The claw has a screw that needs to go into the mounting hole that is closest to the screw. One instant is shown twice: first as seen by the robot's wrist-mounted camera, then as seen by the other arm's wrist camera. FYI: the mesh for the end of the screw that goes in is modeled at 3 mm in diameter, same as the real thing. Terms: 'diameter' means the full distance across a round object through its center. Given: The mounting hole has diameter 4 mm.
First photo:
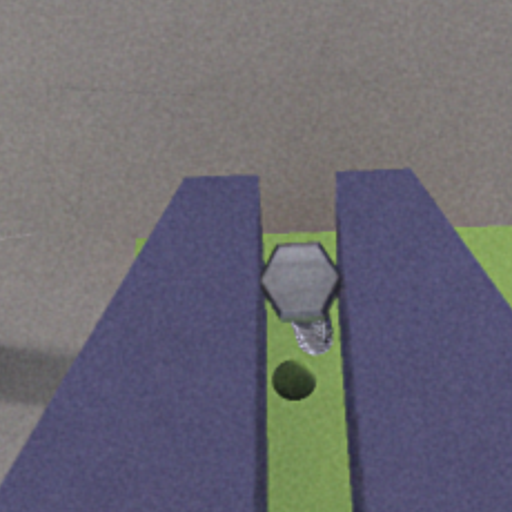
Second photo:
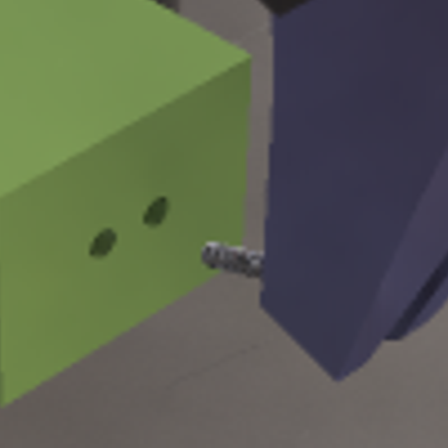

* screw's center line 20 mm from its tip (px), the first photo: x=303, y=293
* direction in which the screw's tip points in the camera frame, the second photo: [-0.60, -0.19, 0.77]
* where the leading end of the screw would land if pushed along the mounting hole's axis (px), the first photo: x=316, y=391
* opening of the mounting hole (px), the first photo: x=294, y=380
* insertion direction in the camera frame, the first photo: [0.10, 0.57, 0.82]
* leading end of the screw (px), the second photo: x=209, y=254

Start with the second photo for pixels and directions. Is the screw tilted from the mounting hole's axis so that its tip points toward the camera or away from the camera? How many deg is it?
away, 12.1°

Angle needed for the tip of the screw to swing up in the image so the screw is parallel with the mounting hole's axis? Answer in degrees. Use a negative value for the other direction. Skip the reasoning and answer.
13.9

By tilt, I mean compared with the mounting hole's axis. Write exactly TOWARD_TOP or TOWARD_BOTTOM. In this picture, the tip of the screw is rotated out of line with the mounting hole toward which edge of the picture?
TOWARD_BOTTOM
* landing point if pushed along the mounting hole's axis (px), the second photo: x=144, y=212
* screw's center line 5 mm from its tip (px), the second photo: x=241, y=261
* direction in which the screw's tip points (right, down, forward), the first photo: [0.14, 0.28, 0.95]
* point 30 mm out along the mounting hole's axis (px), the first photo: x=283, y=195
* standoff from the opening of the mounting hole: 11 mm
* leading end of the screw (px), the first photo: x=315, y=337

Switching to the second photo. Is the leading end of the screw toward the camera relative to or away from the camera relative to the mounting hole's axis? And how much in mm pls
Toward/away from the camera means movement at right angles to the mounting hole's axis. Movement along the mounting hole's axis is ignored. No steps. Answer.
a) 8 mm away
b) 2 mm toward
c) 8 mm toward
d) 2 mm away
b

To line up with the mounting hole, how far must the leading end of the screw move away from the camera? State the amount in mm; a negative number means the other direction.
2
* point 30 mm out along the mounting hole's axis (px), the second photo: x=350, y=336
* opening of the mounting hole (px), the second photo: x=156, y=213

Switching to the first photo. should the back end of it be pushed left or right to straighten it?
right

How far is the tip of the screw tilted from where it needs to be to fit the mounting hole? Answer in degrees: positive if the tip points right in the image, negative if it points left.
+2.5°
